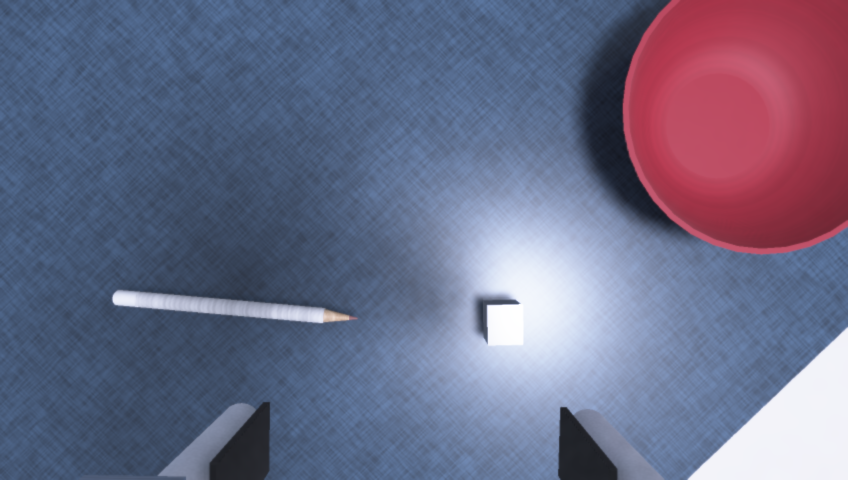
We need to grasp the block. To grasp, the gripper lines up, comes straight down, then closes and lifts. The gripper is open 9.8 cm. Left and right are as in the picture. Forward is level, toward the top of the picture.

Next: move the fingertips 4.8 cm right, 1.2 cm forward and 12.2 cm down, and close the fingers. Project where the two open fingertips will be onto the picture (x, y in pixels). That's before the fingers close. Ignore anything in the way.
(414, 323) and (575, 326)

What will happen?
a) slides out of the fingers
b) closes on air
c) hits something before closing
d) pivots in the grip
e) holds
e
